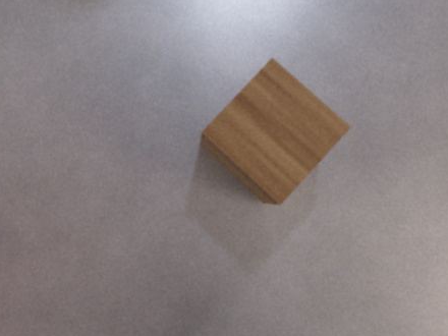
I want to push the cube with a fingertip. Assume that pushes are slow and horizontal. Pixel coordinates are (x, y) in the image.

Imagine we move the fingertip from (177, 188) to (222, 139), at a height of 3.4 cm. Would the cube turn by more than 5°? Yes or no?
Yes
